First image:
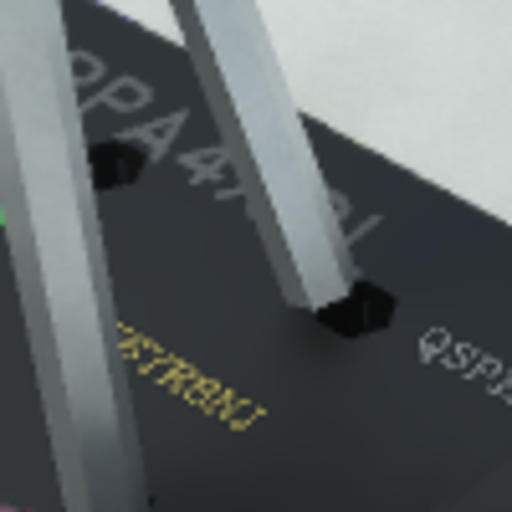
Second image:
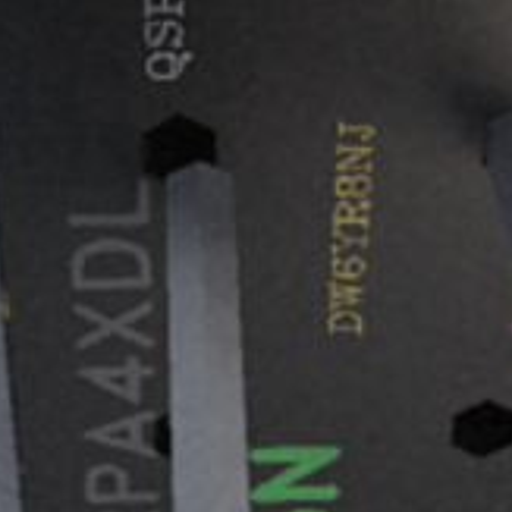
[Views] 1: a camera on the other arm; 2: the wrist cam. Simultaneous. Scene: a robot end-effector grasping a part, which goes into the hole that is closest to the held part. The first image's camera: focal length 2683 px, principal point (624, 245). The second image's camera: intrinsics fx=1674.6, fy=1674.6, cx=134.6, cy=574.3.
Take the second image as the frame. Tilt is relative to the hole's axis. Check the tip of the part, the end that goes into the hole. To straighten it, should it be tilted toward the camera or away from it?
Away from it

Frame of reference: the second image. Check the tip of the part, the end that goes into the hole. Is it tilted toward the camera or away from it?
Toward the camera

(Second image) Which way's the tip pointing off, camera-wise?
Toward the camera.

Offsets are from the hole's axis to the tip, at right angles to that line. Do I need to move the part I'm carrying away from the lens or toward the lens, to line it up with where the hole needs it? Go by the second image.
I need to move it toward the lens.

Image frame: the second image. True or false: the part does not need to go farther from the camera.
True

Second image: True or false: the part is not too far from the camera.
False

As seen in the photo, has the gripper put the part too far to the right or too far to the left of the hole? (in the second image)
It has put it too far to the right.

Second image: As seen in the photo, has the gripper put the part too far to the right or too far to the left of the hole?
It has put it too far to the right.

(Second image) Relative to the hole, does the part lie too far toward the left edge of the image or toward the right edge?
It lies too far toward the right edge.
